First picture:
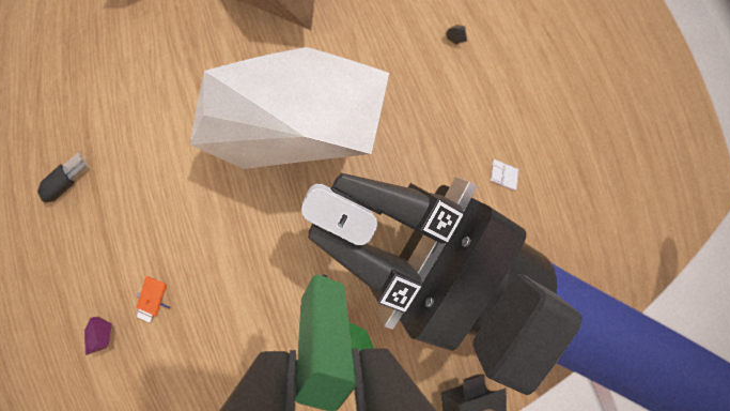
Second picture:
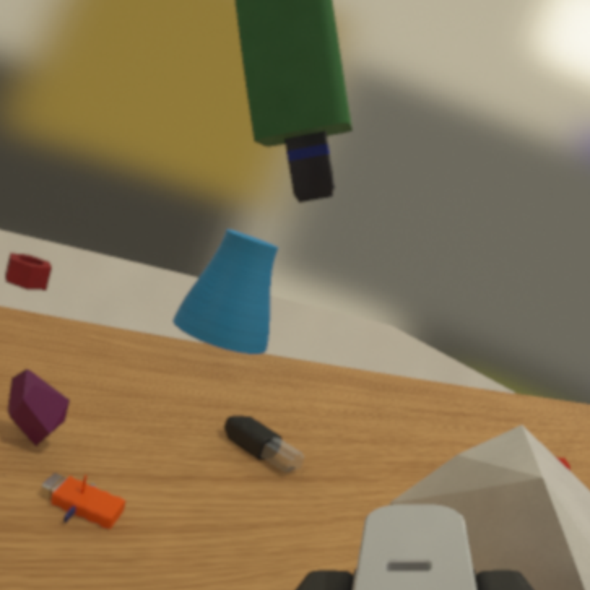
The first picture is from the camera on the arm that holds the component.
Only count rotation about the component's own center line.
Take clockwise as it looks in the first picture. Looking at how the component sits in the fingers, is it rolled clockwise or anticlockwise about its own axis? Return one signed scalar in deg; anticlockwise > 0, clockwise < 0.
-25
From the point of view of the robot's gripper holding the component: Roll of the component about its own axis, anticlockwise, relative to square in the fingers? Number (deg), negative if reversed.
-25
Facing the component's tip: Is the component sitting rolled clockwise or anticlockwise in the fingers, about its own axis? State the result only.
anticlockwise
